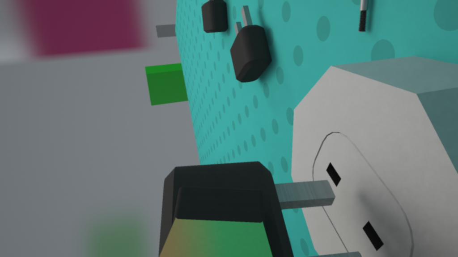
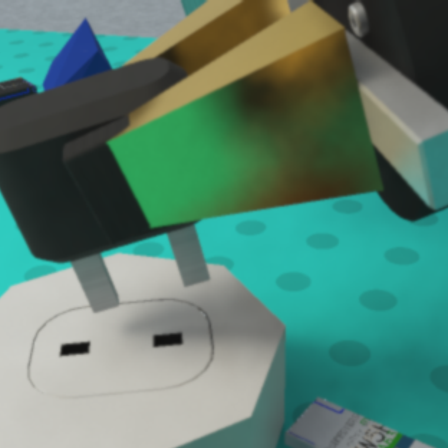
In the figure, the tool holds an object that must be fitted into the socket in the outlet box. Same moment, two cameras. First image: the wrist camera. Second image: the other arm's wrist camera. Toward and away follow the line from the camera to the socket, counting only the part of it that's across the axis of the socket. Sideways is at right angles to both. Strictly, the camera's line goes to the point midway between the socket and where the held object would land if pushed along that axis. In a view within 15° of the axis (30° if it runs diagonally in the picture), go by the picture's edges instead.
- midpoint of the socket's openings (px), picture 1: (351,202)
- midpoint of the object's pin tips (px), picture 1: (345,226)
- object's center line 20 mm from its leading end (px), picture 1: (273,232)
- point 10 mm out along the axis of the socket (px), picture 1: (323,209)
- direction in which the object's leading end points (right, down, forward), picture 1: [0.99, -0.05, 0.10]
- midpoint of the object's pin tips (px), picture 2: (151,293)
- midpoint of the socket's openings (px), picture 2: (121,344)
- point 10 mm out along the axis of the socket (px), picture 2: (115,310)
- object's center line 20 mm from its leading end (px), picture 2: (124,220)
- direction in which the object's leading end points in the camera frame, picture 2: [0.25, 0.72, 0.64]
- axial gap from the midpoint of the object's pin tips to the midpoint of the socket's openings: 9.7 mm
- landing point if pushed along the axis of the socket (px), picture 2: (156,326)
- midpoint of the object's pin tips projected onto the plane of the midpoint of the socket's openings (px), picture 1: (375,217)

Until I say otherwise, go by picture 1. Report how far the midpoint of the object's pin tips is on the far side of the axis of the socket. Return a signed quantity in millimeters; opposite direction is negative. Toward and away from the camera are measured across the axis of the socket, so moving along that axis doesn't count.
-8.4

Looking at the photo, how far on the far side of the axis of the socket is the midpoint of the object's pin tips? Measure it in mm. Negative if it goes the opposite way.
-8.4

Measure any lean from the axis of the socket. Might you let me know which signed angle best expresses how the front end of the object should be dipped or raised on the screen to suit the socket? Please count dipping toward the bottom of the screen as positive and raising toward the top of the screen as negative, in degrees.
-9°

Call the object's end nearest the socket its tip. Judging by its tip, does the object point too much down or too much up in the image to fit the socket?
down

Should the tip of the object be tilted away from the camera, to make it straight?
Yes

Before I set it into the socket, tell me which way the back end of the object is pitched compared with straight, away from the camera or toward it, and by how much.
Away from the camera by 6°

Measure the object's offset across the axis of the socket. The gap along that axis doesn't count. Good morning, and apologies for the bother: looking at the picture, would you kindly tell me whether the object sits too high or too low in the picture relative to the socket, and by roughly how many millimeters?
Too low, by 5.7 mm

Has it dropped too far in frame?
Yes

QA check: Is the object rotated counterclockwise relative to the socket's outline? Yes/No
Yes

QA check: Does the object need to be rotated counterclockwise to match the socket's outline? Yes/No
No

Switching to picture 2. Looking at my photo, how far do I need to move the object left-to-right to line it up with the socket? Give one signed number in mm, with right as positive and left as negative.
-8.9 mm

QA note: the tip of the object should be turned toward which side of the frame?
Left

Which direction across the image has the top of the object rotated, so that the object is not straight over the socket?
Left
